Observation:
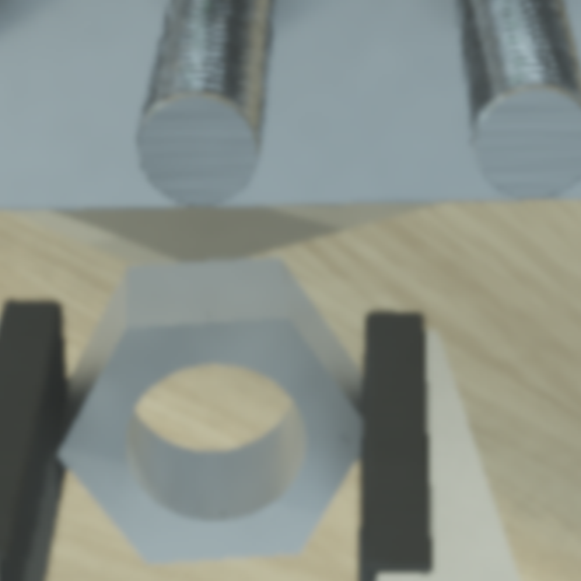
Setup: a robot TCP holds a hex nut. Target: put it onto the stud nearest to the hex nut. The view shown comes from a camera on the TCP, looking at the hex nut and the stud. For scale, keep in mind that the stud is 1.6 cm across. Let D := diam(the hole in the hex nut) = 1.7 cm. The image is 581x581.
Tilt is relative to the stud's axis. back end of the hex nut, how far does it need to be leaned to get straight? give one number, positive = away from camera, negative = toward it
+4°

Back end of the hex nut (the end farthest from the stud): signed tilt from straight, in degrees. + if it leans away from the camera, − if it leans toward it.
-4°

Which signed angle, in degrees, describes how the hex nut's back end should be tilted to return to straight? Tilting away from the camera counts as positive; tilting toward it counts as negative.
+4°

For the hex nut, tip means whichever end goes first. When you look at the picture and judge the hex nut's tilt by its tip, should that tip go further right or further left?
The tip should go further right.

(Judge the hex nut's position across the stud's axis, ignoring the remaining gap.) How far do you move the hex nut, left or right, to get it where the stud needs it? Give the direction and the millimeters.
5 mm left

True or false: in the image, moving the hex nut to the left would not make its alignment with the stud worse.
True

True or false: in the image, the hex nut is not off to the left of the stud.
True
